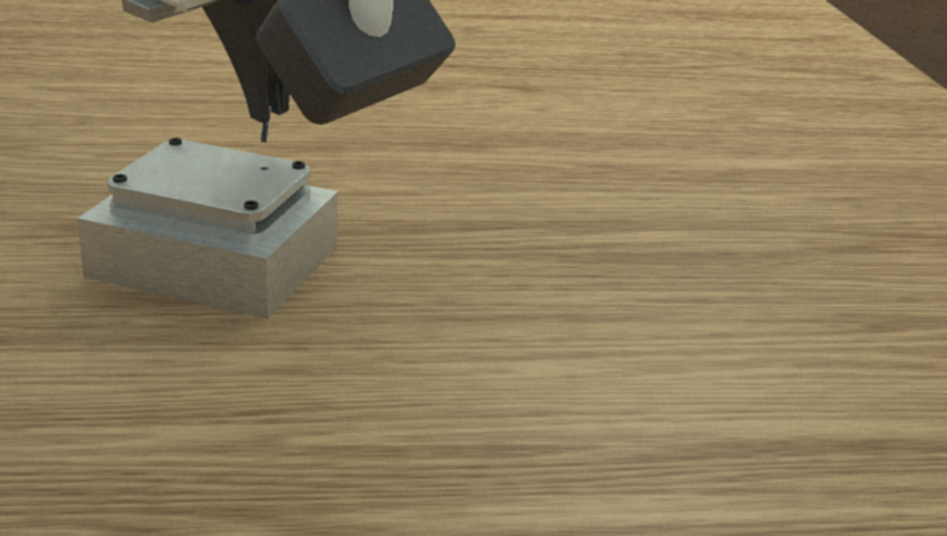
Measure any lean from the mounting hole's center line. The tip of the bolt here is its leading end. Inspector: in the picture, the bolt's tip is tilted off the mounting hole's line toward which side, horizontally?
Left
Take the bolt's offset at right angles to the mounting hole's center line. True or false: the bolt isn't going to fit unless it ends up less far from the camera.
True
